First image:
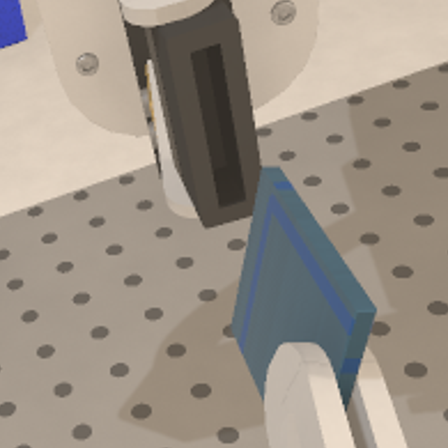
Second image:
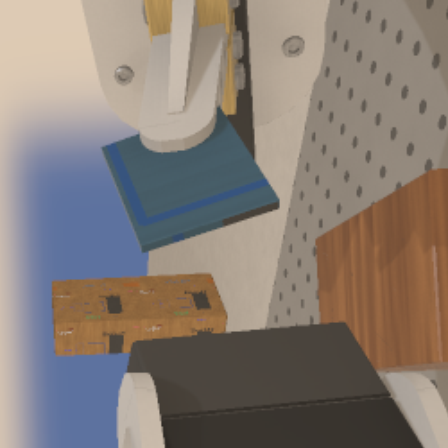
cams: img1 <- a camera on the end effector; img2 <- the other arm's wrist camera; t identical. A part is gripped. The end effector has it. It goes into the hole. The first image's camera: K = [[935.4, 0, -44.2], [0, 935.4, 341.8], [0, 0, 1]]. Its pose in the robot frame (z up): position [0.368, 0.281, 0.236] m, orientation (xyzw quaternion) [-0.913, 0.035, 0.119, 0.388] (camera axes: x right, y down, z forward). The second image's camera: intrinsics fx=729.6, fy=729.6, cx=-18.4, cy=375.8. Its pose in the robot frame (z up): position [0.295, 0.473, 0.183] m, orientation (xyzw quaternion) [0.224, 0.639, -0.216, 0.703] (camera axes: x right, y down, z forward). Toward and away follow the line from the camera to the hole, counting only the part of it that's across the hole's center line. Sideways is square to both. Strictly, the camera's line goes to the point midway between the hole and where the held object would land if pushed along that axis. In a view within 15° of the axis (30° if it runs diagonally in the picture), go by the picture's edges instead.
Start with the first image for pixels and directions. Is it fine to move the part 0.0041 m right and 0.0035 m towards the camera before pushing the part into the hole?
No. Roll the part 18° counterclockwise, as seen from its back end. Then make that move, and push it straight in.
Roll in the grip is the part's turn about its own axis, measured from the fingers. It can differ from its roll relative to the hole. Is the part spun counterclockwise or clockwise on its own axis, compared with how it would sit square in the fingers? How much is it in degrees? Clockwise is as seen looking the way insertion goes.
0°
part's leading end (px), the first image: [253, 250]
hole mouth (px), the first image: [219, 130]
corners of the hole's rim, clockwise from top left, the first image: [190, 52], [220, 43], [246, 200], [219, 208]
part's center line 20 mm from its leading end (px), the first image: [301, 340]
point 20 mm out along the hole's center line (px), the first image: [256, 190]
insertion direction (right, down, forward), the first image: [-0.01, -0.58, 0.81]
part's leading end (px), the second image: [209, 227]
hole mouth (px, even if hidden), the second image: [232, 355]
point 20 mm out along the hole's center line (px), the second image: [192, 269]
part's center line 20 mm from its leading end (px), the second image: [176, 163]
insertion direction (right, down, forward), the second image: [0.11, 0.75, -0.66]
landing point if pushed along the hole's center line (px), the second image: [266, 338]
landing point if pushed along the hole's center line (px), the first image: [205, 162]
